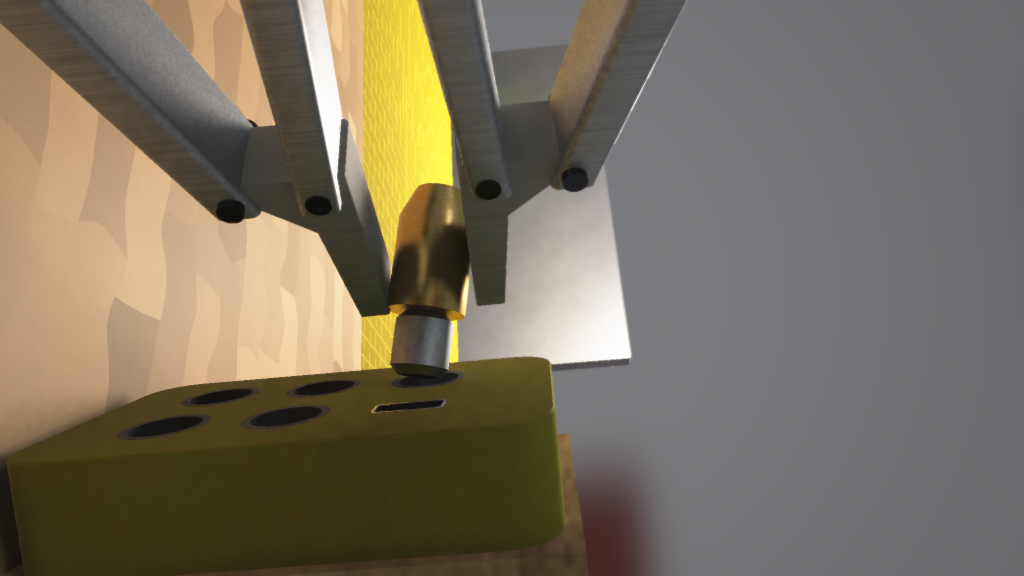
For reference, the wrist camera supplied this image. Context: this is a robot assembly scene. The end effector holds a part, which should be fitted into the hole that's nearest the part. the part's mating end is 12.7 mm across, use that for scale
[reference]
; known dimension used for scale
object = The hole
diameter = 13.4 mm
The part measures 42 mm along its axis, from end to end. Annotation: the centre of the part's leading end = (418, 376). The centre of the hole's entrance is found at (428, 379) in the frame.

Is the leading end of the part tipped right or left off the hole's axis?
left
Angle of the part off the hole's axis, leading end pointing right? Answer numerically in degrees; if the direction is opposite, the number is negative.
-12.9
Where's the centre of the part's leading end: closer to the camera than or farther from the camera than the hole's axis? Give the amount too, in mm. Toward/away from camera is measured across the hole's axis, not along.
4 mm closer
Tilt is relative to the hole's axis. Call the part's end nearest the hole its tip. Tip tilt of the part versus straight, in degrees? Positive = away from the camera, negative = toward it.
-16.7°
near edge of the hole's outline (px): (429, 385)
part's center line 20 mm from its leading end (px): (429, 286)
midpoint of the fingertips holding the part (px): (432, 283)
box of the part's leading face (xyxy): [397, 373, 438, 378]
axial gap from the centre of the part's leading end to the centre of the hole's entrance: 2 mm
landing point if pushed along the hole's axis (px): (418, 384)
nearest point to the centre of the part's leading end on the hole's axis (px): (427, 371)
